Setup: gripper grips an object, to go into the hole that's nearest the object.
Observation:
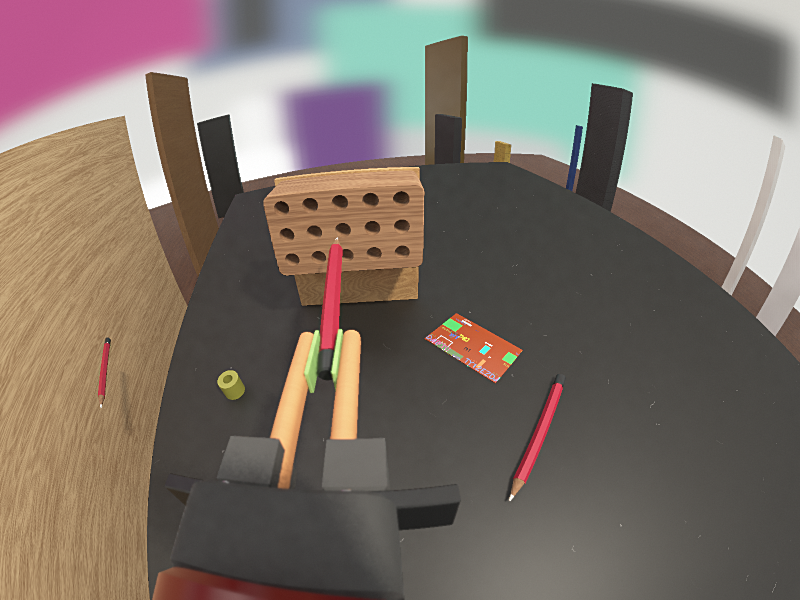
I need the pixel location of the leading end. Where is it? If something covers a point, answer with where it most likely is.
(337, 238)

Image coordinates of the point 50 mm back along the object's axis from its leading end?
(333, 274)

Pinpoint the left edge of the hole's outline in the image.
(335, 228)

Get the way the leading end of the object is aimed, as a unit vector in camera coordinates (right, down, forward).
[-0.12, -0.64, 0.76]

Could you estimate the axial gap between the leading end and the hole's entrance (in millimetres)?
21.5 mm

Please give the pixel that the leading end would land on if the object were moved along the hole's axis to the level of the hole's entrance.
(339, 227)

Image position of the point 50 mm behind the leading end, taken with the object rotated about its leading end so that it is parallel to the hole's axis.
(329, 272)

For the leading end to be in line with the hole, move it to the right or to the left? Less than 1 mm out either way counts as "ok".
right

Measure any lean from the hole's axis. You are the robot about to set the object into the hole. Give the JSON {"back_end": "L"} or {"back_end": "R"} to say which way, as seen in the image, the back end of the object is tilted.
{"back_end": "R"}

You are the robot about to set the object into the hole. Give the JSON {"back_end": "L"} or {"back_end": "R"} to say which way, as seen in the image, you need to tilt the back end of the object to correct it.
{"back_end": "L"}

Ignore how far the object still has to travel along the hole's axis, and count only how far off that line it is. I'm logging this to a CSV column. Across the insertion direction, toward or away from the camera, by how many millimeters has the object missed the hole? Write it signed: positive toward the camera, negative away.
2.2

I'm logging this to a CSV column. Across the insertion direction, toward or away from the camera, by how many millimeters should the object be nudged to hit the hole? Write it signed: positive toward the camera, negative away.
-2.2

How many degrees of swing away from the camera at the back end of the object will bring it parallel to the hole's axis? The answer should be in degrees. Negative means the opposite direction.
-2

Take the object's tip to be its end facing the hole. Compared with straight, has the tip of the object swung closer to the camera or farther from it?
closer
